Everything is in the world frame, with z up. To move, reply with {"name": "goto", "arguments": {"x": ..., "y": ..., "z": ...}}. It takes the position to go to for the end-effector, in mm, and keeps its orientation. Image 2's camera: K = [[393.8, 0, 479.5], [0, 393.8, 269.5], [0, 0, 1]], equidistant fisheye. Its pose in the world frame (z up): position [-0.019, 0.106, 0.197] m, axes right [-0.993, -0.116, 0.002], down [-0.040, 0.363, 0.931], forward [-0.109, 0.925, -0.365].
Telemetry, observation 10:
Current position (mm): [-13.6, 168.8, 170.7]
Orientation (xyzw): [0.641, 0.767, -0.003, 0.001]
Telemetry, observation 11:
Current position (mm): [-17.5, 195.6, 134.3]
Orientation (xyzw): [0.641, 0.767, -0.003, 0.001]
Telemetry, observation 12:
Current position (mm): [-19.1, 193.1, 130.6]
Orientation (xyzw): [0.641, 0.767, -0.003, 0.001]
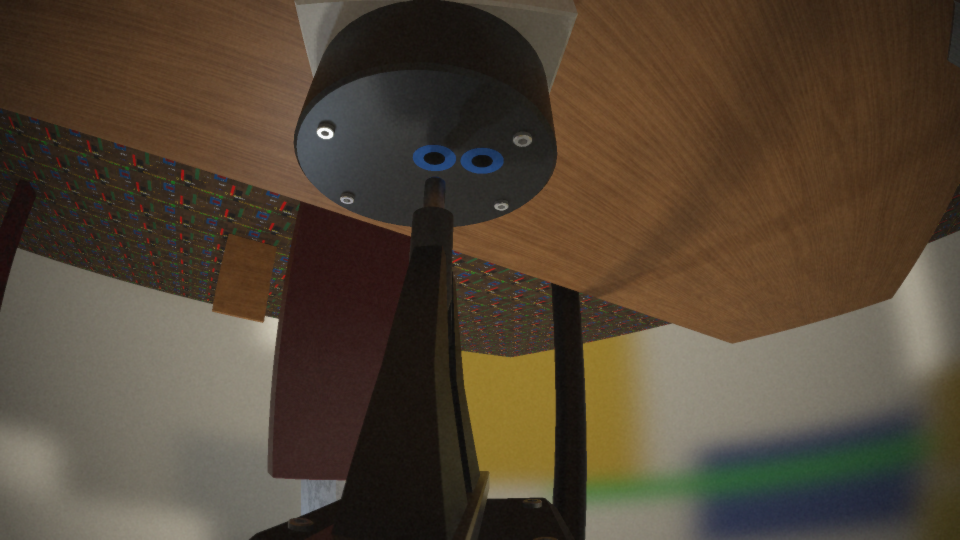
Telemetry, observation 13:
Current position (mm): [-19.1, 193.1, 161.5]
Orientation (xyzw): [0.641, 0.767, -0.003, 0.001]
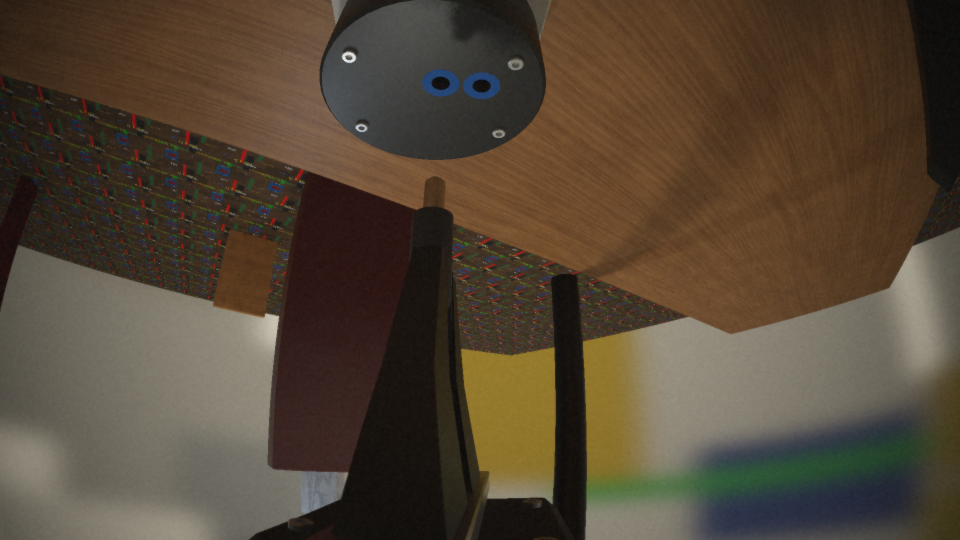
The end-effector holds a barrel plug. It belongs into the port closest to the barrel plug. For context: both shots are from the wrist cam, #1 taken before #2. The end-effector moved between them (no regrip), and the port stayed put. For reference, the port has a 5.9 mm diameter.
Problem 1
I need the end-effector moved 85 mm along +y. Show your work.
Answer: Now at [-19.1, 193.1, 161.5]
Move by [0.0, 85.0, 0.0]
x: -19.1 + 0.0 = -19.1
y: 193.1 + 85.0 = 278.1
z: 161.5 + 0.0 = 161.5
Final answer: {"name": "goto", "arguments": {"x": -19.1, "y": 278.1, "z": 161.5}}

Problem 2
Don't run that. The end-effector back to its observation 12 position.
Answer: {"name": "goto", "arguments": {"x": -19.1, "y": 193.1, "z": 130.6}}

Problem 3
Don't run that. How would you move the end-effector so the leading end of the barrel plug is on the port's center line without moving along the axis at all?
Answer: {"name": "goto", "arguments": {"x": -18.4, "y": 192.3, "z": 161.5}}
